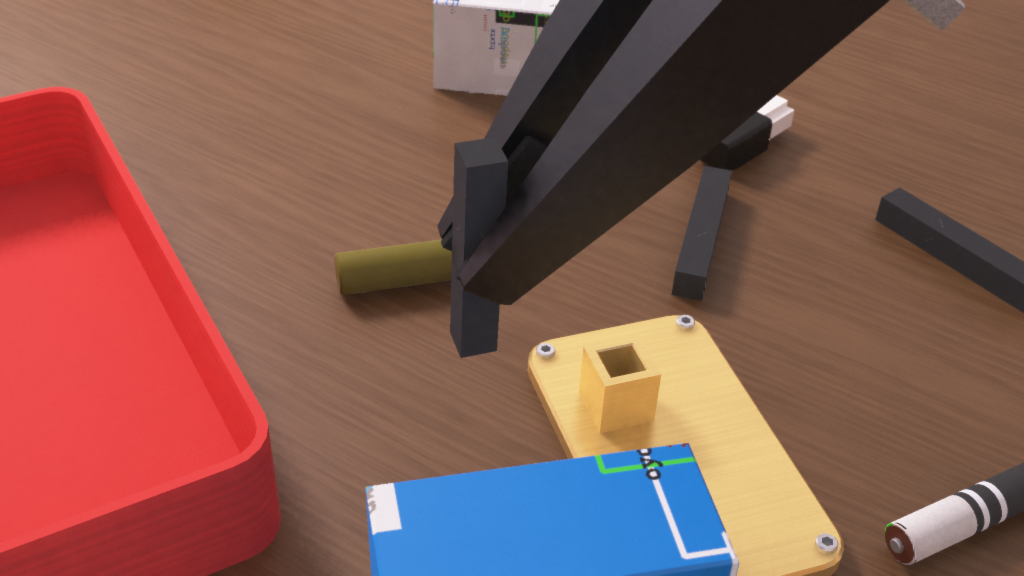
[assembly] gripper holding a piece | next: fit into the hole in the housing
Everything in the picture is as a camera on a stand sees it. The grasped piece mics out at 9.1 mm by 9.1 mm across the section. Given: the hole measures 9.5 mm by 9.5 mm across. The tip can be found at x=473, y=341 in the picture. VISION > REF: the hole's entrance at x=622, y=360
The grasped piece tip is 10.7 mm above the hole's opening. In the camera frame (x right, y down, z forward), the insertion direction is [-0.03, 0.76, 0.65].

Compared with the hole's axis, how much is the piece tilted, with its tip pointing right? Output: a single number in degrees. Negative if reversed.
-1

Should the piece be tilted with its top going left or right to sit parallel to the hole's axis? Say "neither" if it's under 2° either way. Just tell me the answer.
neither

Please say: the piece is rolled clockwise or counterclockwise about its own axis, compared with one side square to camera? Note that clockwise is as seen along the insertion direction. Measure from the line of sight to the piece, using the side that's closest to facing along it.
counterclockwise

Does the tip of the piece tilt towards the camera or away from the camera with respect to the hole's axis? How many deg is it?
1° away

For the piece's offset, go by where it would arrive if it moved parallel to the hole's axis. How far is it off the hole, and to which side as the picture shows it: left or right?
37 mm to the left

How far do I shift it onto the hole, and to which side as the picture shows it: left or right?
37 mm to the right

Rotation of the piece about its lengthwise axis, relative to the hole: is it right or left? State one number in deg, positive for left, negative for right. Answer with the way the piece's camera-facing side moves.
0

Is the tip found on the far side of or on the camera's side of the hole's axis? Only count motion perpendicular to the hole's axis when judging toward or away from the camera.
camera's side

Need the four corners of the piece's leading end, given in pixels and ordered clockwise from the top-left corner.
x=450, y=332, x=485, y=325, x=497, y=351, x=460, y=358

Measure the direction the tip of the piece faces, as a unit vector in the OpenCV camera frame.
[-0.05, 0.75, 0.66]

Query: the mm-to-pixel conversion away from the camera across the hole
2.7

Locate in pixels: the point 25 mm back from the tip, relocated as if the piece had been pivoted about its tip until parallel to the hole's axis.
x=474, y=261

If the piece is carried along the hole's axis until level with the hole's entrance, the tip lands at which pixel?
x=472, y=373
